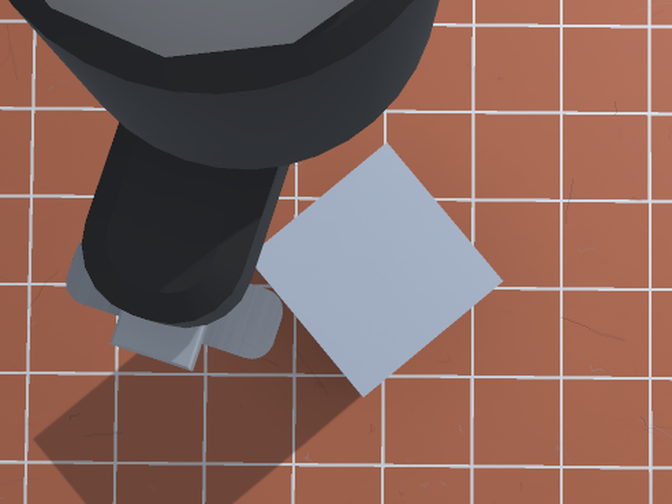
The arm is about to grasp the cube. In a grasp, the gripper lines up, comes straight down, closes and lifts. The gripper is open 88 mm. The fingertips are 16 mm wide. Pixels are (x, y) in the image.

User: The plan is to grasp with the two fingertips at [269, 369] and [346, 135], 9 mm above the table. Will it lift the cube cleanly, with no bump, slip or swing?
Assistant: No.
